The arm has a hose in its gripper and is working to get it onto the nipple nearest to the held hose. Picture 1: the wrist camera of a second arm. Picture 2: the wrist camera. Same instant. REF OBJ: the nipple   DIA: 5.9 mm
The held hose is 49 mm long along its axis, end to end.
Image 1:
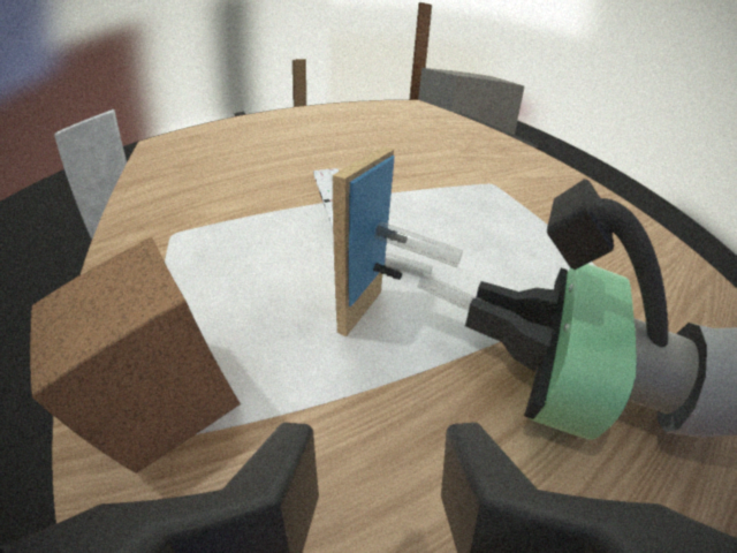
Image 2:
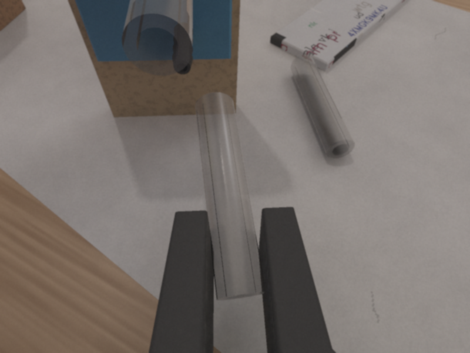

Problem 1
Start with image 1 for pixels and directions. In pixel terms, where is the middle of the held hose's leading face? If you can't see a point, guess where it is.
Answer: [420, 279]
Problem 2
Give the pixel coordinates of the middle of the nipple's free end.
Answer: [401, 276]
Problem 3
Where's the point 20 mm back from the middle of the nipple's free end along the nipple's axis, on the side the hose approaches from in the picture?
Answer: [431, 288]
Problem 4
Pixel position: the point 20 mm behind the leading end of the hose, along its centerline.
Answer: [449, 293]
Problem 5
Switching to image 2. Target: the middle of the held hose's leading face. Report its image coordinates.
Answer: [214, 104]
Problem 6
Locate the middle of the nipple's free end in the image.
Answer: [182, 67]
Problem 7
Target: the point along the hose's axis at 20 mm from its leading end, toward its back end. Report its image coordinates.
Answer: [223, 170]
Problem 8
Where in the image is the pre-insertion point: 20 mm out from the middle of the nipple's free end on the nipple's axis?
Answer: [180, 120]
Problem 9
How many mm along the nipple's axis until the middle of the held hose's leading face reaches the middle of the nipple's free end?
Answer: 10.2 mm
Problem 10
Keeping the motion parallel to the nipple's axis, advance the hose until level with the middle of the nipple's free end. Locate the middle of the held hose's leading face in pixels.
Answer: [213, 79]
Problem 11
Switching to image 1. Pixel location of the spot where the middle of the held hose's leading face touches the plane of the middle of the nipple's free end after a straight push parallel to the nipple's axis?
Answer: [405, 274]
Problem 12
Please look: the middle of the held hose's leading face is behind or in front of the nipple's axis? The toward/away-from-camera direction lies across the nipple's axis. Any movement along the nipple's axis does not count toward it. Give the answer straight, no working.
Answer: behind
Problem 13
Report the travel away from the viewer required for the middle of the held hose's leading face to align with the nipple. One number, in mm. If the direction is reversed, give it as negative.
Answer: -9.0
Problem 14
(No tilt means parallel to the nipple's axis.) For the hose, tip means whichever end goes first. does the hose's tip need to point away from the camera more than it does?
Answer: yes
